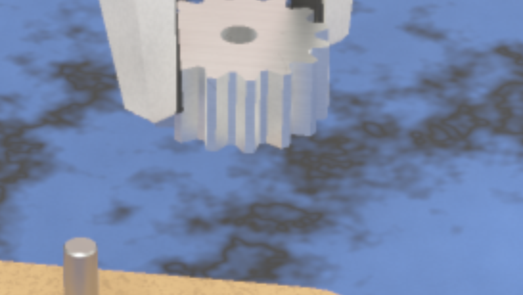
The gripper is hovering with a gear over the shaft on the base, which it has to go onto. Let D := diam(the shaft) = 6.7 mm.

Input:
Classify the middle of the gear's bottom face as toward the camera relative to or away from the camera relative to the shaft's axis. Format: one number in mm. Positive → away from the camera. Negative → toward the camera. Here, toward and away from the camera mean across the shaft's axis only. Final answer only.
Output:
20.7
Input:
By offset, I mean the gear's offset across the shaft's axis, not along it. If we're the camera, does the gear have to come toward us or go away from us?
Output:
toward us
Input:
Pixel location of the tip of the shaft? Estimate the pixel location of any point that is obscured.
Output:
[80, 245]
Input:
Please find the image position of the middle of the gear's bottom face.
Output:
[237, 106]
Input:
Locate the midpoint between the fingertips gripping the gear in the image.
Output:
[239, 76]
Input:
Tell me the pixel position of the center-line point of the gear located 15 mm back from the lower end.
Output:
[238, 39]
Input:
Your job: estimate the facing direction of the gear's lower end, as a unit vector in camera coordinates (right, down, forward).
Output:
[-0.03, 0.84, 0.55]
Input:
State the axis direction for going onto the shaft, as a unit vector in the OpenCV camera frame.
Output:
[-0.03, 0.83, 0.55]
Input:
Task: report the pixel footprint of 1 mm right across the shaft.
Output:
5.2
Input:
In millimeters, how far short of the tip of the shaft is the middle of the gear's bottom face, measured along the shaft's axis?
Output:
19.0 mm
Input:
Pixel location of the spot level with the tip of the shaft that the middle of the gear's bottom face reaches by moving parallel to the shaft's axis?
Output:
[236, 189]
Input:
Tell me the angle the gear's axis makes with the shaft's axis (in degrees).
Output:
0 degrees
